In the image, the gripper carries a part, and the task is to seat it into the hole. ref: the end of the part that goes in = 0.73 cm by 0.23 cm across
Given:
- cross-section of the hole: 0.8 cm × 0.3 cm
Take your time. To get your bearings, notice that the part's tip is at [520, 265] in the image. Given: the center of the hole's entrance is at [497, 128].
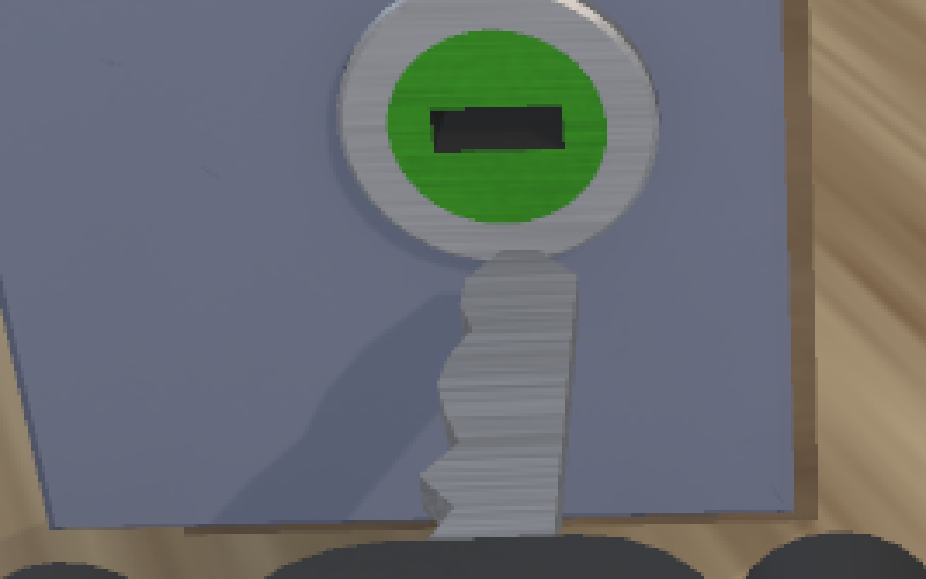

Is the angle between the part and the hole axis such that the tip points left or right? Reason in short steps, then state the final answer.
Tip at [520, 265]
20 mm back along its center line: [491, 481]
If it were straight, that would be at [481, 472]
The difference has a component of 11.4 px right
At about 19.4 px/mm, that's 11.4 / 19.4 = 0.6 mm
Its back end leans asin(0.6 / 20) = 2° that way, so its tip points left
=> left
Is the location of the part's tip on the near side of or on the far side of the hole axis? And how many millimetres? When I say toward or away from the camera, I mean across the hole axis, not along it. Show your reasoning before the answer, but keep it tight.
Tip at [520, 265], hole at [497, 128]
Gap along the axis ≈ 3.3 mm
Pushed straight in, it lands at [525, 236]
Its miss has a component of 100.3 px to the far side
Scale that way ≈ 14.17 px/mm
Offset = 100.3 / 14.17 = 7.1 mm
=> 7.1 mm to the far side
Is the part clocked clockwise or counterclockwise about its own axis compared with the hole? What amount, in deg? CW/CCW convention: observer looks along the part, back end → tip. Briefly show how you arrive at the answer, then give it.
Across its tip, its midline runs from [502, 266] to [538, 265]
Matched to the hole, that would run from [502, 266] to [538, 265]
So it's rolled about 0°
=> 0 degrees
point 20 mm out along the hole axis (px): [454, 312]
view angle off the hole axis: 29 degrees
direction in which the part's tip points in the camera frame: [-0.02, -0.45, 0.89]
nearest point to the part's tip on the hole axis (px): [491, 155]
